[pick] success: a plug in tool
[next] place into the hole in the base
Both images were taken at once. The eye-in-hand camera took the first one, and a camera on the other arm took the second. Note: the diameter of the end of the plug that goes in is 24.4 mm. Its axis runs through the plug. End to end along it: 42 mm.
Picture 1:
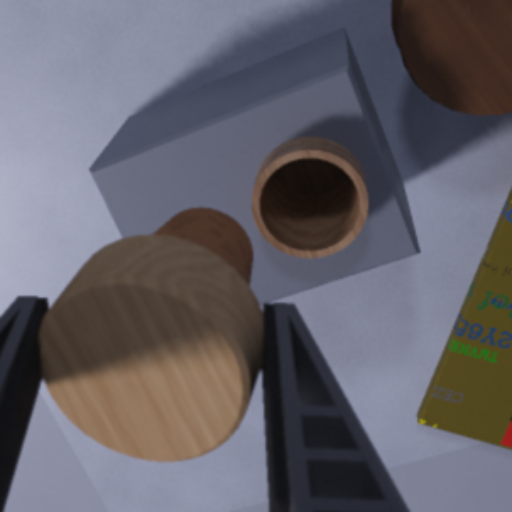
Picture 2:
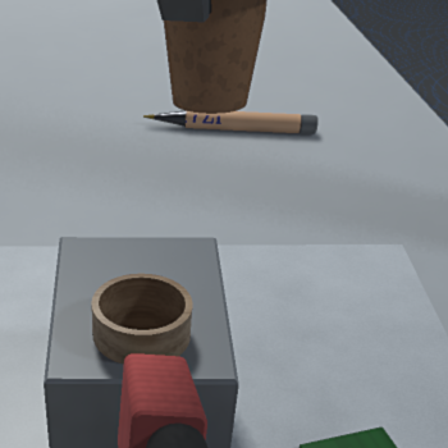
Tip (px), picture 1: x=205, y=251
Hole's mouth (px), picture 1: x=309, y=205
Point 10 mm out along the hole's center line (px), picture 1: x=308, y=220
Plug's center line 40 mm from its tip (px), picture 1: x=143, y=368
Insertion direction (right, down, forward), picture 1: [0.16, -0.38, 0.91]
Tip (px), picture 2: x=209, y=102
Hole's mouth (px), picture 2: x=142, y=302
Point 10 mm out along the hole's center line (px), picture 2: x=142, y=273
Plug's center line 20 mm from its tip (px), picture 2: x=213, y=17
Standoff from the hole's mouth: 52.6 mm
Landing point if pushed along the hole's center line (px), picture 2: x=196, y=274
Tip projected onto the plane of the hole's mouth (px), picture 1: x=231, y=166

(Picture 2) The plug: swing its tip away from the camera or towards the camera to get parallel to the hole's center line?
Away

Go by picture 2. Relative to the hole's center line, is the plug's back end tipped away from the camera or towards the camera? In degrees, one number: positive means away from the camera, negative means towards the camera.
8.0

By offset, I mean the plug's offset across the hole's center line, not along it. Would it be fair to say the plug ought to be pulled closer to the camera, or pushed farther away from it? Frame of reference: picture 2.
pulled
